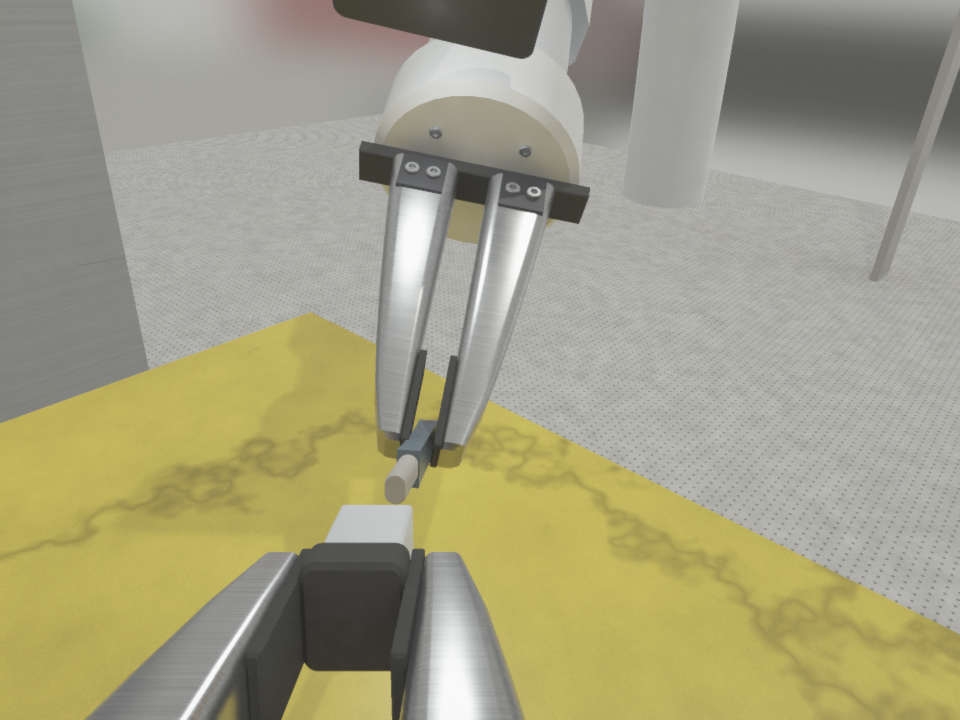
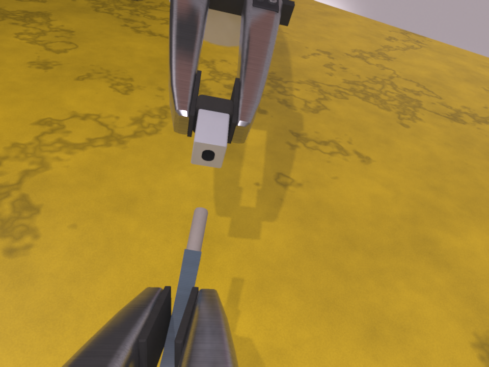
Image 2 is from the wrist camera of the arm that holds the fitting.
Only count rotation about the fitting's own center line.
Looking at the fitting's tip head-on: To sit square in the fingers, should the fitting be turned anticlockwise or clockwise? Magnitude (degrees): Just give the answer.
8° clockwise
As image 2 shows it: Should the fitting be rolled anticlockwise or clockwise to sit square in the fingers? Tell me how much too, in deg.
8° anticlockwise
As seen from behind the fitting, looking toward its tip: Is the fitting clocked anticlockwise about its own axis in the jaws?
no
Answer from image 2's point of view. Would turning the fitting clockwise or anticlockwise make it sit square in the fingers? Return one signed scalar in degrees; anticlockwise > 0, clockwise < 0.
8
